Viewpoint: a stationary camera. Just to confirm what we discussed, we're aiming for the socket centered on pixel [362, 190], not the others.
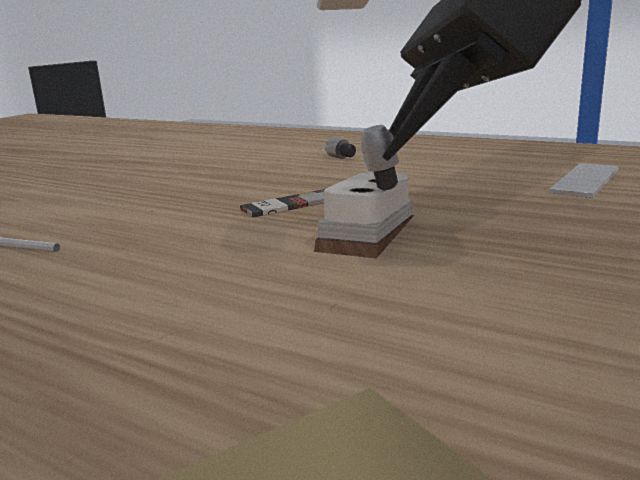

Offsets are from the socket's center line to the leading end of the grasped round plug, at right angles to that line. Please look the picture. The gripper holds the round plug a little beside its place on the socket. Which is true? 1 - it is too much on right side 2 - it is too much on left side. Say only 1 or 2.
1
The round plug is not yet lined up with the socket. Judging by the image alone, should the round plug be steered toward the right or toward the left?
Toward the left
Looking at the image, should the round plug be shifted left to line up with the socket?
Yes
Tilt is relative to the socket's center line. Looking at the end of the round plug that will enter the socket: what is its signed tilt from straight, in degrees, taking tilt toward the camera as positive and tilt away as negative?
-10°
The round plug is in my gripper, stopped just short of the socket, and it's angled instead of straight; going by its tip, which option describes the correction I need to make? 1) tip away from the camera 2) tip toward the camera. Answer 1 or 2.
2
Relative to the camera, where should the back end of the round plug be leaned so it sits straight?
Away from the camera
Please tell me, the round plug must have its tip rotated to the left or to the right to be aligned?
To the left.
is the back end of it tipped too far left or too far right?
left
